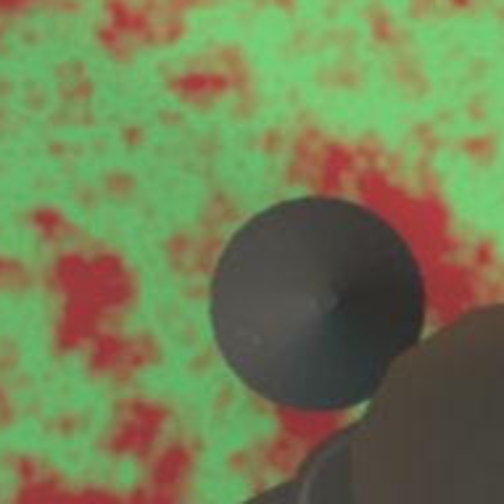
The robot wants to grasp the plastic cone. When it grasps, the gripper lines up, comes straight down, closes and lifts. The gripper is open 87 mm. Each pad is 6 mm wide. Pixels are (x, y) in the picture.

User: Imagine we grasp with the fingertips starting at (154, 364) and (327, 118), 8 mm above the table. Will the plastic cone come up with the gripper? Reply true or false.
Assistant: false
